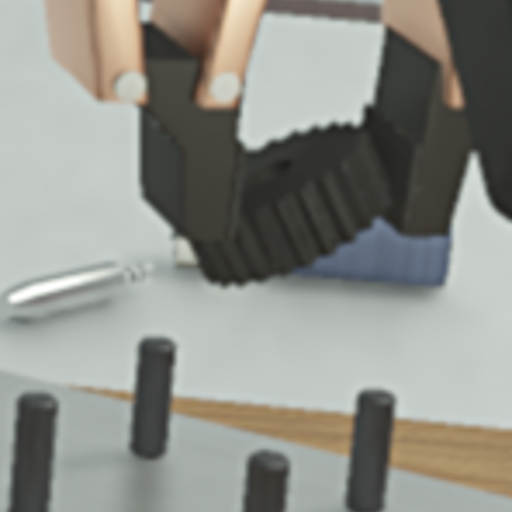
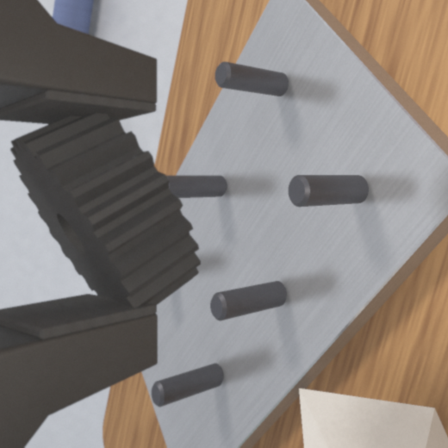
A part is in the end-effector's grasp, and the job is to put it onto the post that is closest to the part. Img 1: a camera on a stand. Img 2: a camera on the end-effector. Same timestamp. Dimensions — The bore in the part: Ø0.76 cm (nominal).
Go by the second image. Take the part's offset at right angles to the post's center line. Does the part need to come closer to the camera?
No.
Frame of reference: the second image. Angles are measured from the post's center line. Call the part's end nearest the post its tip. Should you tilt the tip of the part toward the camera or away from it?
away
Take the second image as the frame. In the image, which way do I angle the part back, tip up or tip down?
Tip down
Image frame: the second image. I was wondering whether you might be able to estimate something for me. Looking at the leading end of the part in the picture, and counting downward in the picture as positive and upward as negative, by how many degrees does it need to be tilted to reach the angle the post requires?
+29°
